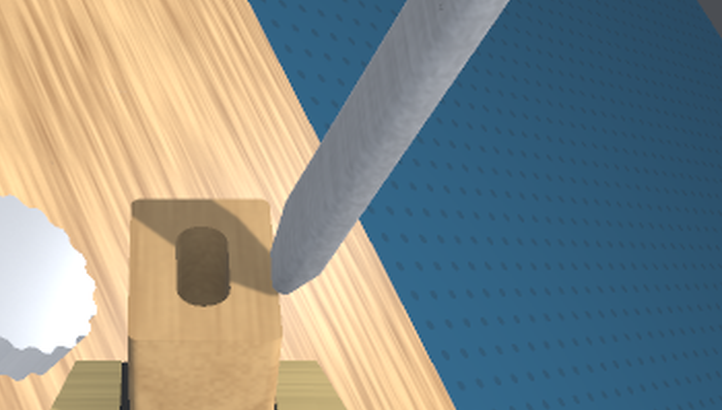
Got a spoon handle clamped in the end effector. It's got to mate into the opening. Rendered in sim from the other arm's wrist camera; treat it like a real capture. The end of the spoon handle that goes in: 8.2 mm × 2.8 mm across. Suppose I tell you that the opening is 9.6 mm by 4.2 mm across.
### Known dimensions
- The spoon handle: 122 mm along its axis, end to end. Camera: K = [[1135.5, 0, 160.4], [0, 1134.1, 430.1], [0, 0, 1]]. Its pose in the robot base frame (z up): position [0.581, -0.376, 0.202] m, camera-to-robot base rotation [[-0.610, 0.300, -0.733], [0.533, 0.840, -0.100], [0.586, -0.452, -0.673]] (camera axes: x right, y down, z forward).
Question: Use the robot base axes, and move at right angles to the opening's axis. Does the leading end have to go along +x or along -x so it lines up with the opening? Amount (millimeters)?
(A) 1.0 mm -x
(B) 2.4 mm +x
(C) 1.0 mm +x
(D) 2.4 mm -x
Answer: B
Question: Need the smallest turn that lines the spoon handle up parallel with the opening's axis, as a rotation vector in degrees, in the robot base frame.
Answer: [18, 10, -2]
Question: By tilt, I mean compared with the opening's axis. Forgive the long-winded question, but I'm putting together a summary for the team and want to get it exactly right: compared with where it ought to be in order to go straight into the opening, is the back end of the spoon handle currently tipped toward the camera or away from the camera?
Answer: Toward
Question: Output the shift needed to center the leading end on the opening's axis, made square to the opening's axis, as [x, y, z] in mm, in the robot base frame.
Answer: [2.4, -4.4, -3.7]
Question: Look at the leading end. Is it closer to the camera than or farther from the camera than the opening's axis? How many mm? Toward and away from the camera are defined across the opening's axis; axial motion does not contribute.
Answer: 1.2 mm closer
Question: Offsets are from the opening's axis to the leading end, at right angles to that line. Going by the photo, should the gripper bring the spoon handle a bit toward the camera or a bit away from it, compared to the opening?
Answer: A bit away from the camera, 1.2 mm.
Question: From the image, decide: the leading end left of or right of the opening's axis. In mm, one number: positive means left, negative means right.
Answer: -6.1
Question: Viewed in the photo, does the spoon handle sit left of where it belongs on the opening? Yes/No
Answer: No
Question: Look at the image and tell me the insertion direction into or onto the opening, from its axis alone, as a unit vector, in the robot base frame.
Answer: [-0.35, 0.48, -0.80]
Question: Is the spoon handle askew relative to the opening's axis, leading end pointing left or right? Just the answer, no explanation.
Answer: Left
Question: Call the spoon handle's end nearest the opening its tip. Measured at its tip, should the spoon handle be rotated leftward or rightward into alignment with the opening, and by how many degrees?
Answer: Rightward, 20°
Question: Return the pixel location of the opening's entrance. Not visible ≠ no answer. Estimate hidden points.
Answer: (202, 265)
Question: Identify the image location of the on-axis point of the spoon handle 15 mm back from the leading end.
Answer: (374, 125)
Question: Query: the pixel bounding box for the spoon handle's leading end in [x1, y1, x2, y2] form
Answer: [270, 247, 291, 294]
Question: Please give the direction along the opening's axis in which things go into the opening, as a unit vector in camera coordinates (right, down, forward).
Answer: [0.00, 0.66, 0.75]
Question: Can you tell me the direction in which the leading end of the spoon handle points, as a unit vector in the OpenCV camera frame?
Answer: [-0.33, 0.53, 0.78]
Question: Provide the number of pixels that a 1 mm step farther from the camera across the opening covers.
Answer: 8.3
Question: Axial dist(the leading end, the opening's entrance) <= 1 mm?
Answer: Yes
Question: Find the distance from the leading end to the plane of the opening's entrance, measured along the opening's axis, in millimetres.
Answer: 1.0
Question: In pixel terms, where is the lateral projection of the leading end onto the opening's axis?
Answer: (202, 255)
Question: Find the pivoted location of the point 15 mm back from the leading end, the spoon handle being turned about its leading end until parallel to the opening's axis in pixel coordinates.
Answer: (298, 98)
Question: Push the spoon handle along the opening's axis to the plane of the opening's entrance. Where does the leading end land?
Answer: (280, 280)
